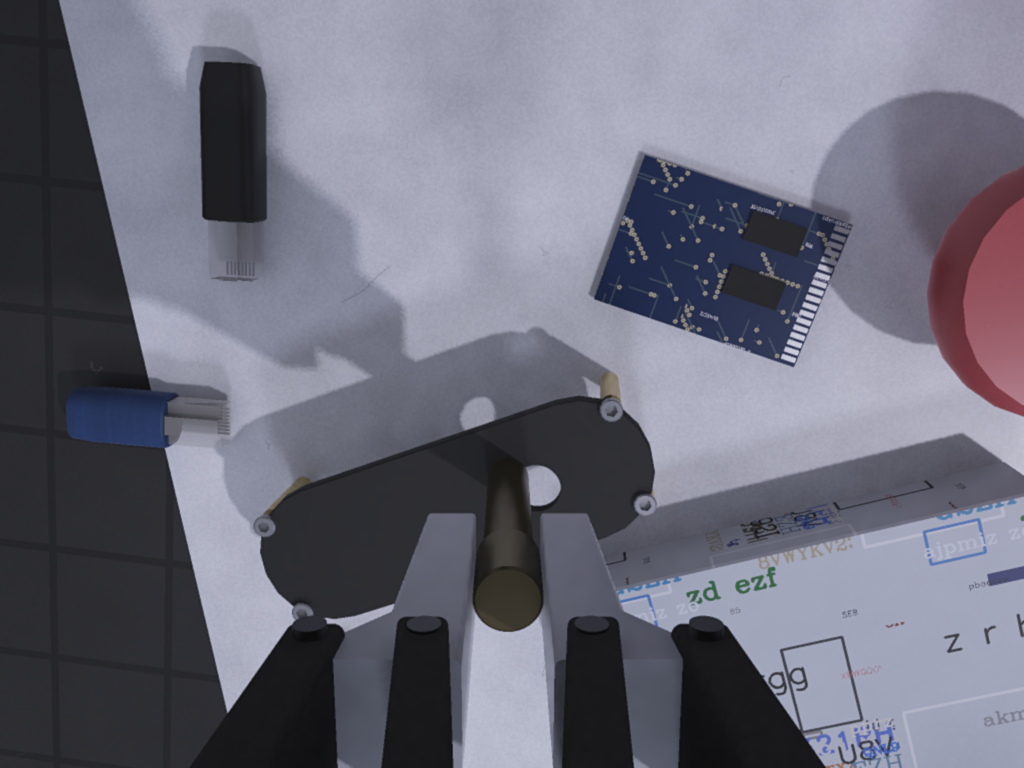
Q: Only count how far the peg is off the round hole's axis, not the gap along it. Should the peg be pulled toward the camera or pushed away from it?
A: pushed
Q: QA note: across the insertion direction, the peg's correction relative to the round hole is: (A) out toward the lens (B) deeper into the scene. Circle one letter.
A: B
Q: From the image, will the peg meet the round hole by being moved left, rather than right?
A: No
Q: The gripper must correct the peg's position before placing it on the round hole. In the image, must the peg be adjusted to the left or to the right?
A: To the right
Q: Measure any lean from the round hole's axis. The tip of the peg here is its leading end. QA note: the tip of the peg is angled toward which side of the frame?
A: Left
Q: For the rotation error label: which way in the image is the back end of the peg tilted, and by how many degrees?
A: Right, 5°
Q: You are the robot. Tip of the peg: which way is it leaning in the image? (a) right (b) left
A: b
